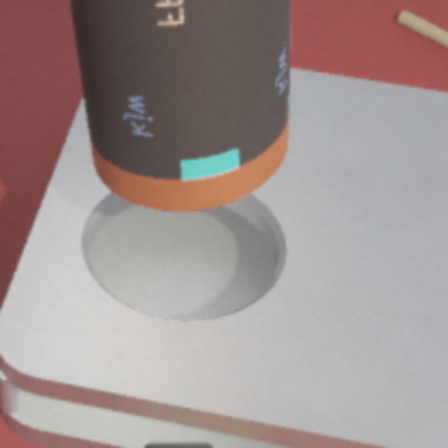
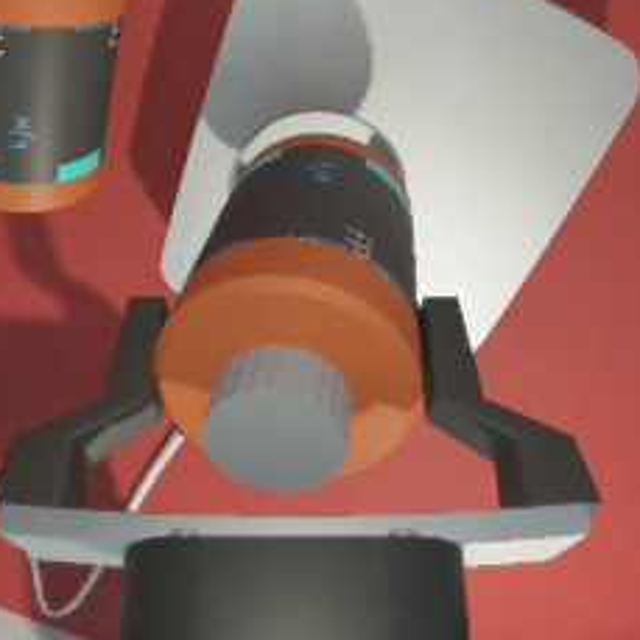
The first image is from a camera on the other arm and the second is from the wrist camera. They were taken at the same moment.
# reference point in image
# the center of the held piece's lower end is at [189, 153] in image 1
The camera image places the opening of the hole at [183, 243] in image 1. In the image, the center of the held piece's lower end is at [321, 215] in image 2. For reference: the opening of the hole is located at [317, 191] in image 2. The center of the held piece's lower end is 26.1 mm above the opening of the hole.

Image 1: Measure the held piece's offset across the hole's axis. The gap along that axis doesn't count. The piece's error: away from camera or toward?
Away from the camera.

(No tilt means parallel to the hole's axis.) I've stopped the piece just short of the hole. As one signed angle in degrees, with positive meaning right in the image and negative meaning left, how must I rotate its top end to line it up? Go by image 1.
8°

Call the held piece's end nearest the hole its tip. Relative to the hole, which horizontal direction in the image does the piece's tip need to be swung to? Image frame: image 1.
Left

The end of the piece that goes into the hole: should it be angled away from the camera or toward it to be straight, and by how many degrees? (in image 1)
Away from the camera, 3°

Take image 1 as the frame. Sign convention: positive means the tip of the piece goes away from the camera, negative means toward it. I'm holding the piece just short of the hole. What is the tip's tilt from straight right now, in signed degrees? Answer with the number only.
-3
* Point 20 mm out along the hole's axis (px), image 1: [190, 188]
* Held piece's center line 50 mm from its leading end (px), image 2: [300, 317]
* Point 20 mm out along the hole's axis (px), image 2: [319, 224]
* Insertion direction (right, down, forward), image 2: [0.00, -0.67, 0.74]
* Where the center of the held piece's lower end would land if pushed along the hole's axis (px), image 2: [318, 173]
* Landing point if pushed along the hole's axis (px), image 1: [181, 226]
